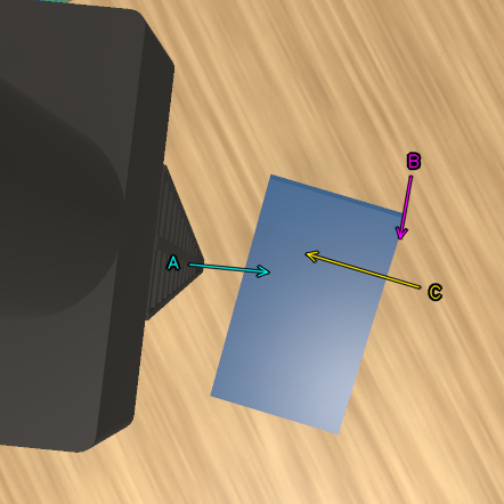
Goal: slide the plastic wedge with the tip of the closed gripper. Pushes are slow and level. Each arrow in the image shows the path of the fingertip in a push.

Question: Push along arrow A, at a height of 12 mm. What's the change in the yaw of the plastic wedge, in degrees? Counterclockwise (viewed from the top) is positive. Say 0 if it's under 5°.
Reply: 0
